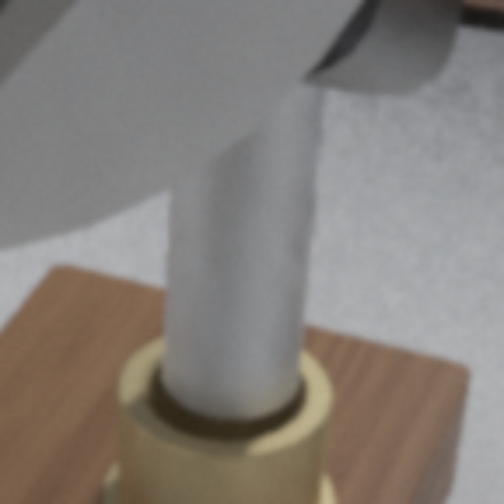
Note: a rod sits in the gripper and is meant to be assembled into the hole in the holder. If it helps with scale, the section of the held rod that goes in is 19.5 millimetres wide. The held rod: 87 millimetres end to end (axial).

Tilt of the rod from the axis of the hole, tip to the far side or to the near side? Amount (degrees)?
0 degrees

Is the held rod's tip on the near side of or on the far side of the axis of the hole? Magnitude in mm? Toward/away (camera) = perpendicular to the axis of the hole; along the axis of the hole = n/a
Far side, 1.0 mm

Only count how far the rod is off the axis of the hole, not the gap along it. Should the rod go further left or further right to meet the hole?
left

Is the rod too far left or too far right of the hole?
right
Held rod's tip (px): x=230, y=375
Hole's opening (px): x=224, y=388
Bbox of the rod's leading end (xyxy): [162, 335, 298, 418]
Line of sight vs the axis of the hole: 52 degrees
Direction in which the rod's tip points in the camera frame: [0.02, 0.77, 0.64]
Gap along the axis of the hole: 1.6 mm
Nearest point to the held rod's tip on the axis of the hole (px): x=224, y=379
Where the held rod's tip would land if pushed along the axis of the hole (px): x=230, y=384
